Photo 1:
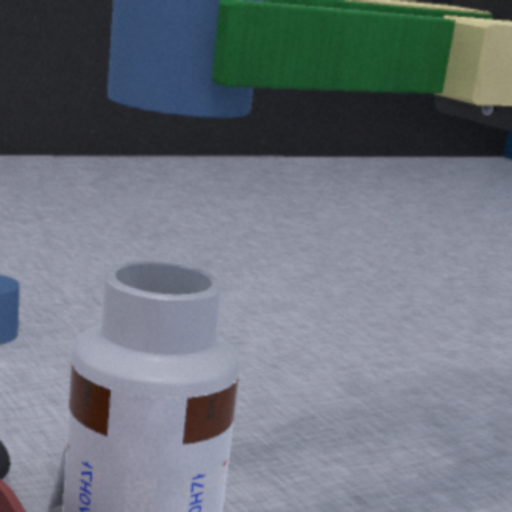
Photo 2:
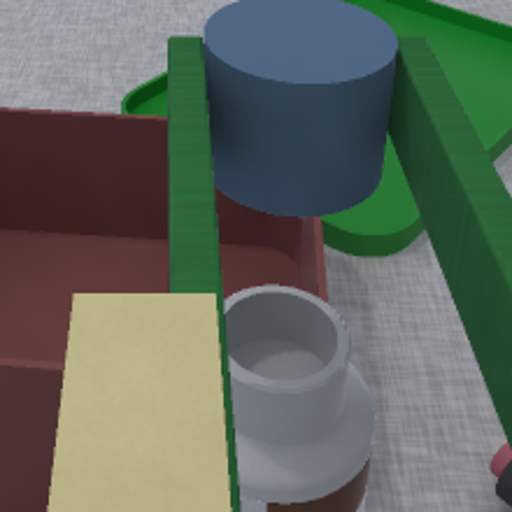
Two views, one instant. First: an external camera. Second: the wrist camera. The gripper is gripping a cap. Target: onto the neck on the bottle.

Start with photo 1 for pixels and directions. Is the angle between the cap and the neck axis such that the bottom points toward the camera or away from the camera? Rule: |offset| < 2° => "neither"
neither

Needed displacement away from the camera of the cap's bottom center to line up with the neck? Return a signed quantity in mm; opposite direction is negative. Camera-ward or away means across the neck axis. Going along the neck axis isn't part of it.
0.1
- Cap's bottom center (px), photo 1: [179, 104]
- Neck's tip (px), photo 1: [163, 278]
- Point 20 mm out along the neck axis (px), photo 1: [171, 198]
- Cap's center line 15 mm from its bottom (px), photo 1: [185, 36]
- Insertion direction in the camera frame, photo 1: [-0.11, 0.92, 0.38]
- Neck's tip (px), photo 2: [278, 333]
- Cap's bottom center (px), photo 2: [290, 160]
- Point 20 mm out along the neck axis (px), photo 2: [284, 256]
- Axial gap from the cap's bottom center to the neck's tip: 42.3 mm
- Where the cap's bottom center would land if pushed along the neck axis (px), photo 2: [278, 333]
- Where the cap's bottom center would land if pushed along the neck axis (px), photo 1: [163, 278]

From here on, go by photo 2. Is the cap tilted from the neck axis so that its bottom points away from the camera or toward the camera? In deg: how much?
0.0°
